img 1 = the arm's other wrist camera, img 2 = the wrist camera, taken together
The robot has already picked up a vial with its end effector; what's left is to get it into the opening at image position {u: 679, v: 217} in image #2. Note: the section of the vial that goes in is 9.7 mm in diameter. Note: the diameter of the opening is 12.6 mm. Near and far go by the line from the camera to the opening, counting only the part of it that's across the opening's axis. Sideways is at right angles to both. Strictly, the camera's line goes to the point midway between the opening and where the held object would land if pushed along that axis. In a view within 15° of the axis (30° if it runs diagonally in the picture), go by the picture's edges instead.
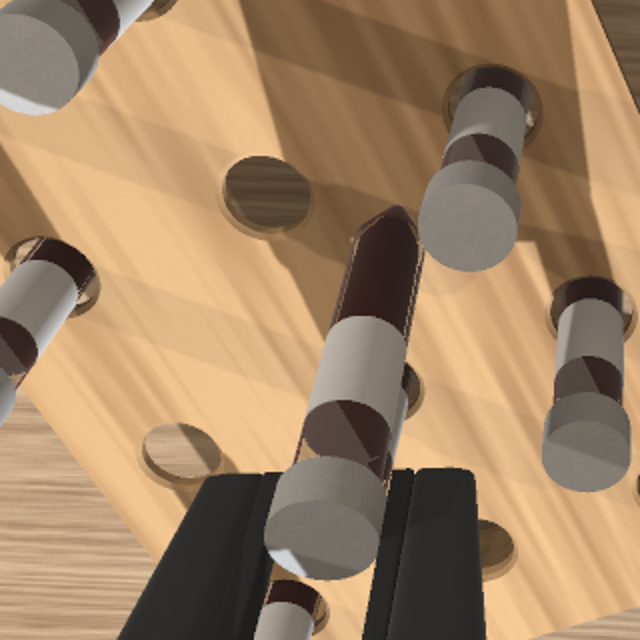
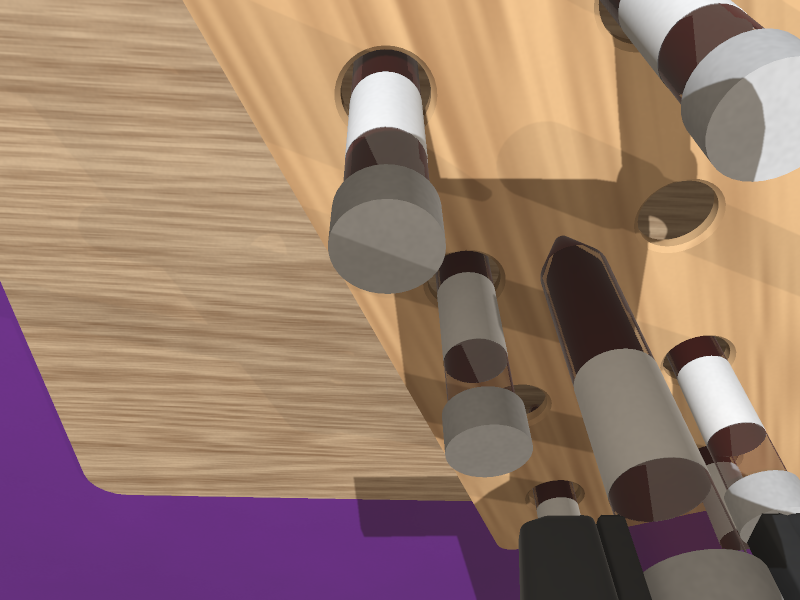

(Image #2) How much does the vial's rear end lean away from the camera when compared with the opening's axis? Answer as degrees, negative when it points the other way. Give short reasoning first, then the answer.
If it were straight, the vial would be seen about 39° from end-on
It's seen about 34° from end-on
Its rear end leans 39 - 34 = 5° closer to the camera, so its tip points farther from the camera
Final answer: -5
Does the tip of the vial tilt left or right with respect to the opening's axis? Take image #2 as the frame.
Left
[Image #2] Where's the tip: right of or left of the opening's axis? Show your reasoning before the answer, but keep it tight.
Tip at [562, 242], opening at [679, 217]
Gap along the axis ≈ 5.8 mm
Pushed straight in, it lands at [554, 221]
Its miss has a component of 114.3 px left
Scale that way ≈ 6.63 px/mm
Offset = 114.3 / 6.63 = 17.2 mm
Final answer: Left
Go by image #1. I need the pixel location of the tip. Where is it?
[397, 212]
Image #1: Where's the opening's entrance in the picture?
[265, 197]
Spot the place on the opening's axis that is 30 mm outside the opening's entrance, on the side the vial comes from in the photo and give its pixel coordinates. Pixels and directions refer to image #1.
[209, 305]
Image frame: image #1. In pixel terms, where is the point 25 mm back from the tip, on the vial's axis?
[372, 318]
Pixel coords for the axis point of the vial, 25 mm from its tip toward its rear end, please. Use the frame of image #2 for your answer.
[603, 348]
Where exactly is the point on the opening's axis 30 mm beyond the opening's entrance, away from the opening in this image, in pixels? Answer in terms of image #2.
[760, 352]
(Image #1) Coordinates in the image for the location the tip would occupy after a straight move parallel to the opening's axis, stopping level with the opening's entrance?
[403, 193]
